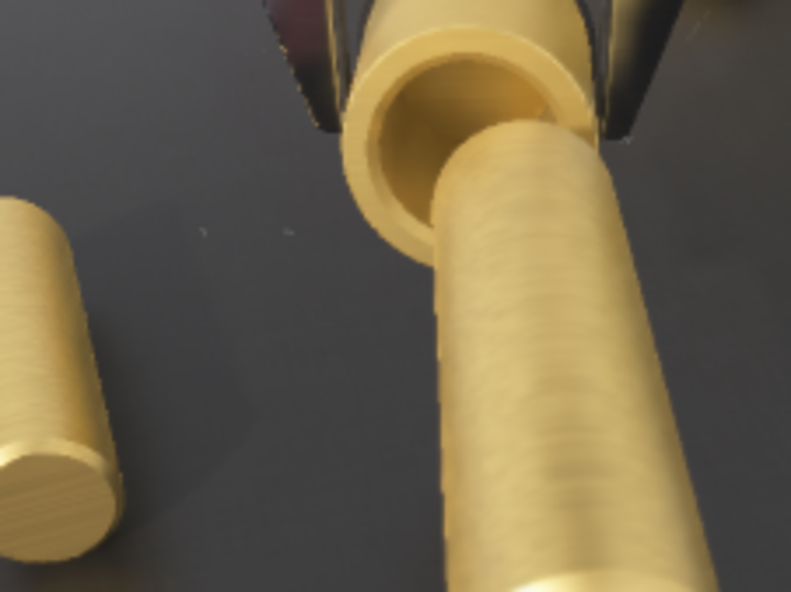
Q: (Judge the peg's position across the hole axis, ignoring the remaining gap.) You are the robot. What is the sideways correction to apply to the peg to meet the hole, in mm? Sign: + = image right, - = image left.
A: -8.9 mm
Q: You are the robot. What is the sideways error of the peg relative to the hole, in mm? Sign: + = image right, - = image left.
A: +8.9 mm
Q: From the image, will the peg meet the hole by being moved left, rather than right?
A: Yes
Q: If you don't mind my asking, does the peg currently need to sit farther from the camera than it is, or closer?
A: closer
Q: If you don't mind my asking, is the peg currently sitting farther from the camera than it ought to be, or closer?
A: farther
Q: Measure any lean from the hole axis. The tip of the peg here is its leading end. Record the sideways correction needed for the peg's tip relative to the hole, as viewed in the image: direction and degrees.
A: Right, 4°
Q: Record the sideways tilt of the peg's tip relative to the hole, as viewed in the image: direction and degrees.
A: Left, 4°
